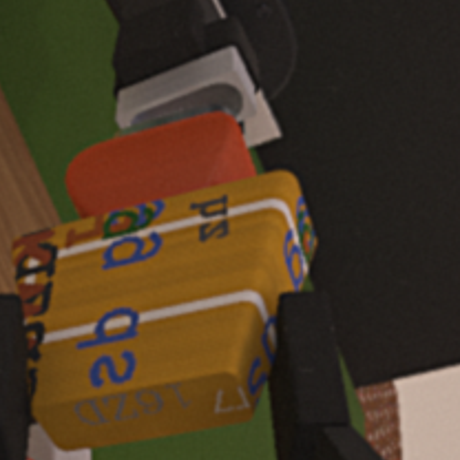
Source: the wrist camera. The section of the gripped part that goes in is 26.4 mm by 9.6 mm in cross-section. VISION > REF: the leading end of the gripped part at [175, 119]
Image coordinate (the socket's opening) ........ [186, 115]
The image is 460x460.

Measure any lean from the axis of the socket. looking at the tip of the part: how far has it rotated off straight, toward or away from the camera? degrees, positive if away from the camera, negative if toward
+1.5°

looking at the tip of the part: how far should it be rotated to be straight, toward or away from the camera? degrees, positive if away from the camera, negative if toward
-1.5°

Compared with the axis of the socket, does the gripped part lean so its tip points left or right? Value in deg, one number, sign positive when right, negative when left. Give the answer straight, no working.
2.7

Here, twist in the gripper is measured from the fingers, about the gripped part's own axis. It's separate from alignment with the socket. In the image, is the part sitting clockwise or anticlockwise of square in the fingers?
anticlockwise

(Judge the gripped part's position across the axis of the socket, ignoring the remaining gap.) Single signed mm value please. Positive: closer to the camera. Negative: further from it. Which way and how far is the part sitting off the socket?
5.8

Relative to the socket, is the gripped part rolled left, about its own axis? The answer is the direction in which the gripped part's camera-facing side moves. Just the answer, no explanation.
no

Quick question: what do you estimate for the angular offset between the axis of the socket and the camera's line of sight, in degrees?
32.3 degrees

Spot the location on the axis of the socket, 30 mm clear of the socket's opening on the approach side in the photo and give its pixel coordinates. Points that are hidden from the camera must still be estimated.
[185, 197]

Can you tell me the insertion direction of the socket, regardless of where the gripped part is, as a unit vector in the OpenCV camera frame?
[0.01, -0.71, 0.71]

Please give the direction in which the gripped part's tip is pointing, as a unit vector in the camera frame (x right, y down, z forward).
[0.06, -0.69, 0.73]

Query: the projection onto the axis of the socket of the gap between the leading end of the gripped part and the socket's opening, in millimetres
10.9 mm

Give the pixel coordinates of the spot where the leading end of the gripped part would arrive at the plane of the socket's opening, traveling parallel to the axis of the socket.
[176, 93]

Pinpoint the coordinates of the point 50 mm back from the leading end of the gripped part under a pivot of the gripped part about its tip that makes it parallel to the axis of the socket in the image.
[171, 283]
